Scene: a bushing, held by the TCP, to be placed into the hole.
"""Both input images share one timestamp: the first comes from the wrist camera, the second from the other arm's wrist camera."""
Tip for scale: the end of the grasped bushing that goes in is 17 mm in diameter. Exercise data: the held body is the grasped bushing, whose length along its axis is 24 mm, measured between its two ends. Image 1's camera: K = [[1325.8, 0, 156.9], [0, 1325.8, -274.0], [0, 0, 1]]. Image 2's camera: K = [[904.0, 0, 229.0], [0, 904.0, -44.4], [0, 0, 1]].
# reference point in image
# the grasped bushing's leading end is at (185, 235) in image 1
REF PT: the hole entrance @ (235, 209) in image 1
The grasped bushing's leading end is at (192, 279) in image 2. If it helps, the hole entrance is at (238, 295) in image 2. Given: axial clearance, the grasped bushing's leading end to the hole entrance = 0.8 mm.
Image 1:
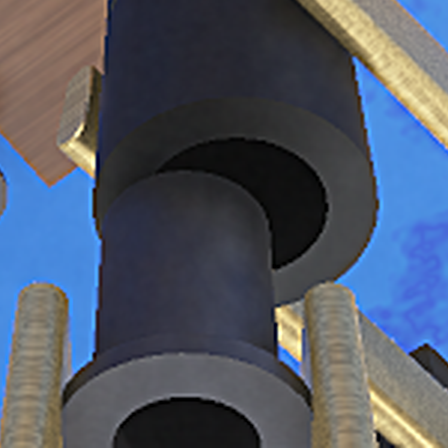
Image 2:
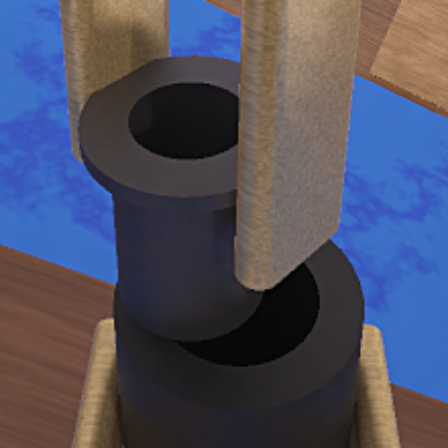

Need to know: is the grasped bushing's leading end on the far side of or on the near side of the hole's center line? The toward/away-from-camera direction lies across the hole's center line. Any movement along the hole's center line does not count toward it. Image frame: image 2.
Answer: far side

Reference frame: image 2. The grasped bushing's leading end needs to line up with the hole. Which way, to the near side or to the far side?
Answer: near side

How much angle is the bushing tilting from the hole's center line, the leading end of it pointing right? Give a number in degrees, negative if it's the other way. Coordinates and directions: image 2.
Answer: 0

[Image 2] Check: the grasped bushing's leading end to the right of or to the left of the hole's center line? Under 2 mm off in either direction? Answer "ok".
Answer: left

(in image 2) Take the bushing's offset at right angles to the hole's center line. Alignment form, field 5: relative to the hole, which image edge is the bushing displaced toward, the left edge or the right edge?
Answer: Left edge
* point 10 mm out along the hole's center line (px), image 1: (239, 289)
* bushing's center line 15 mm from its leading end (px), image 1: (186, 361)
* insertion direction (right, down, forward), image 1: [0.01, -0.42, 0.91]
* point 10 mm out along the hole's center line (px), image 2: (239, 232)
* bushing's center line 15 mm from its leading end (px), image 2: (190, 181)
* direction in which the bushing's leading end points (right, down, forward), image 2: [-0.01, 0.88, 0.48]
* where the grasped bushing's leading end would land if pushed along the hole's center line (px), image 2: (192, 284)
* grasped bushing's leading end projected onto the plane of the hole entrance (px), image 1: (185, 228)

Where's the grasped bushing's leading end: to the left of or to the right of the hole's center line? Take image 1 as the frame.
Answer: left

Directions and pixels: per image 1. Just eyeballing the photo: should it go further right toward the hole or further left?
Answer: It should go further right.
